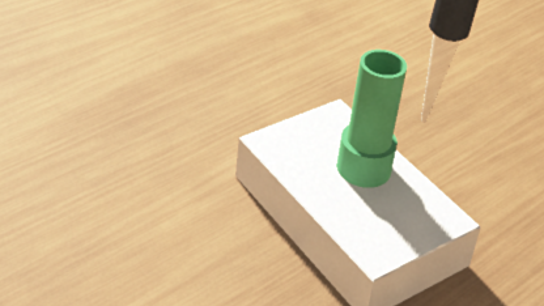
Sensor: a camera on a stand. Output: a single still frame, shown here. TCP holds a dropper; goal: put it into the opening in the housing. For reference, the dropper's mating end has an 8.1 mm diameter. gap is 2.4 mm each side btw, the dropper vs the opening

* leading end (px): (423, 121)
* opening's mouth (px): (383, 63)
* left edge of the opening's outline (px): (364, 59)
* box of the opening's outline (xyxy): [363, 51, 403, 75]
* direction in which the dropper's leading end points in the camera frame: [-0.13, 0.86, 0.50]
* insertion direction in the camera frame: [-0.08, 0.84, 0.54]
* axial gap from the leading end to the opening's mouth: 2.2 mm
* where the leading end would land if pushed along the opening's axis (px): (422, 126)
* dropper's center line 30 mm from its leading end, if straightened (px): (442, 39)

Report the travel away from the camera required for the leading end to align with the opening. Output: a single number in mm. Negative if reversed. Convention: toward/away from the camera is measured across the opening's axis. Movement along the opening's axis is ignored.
27.8

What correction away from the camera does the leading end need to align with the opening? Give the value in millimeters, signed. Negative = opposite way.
27.8

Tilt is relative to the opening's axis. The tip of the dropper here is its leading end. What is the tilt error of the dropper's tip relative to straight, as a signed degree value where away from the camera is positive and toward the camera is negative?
-3°

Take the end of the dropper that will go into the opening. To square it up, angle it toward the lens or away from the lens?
Away from the lens

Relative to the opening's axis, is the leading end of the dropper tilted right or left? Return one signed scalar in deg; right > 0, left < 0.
-2
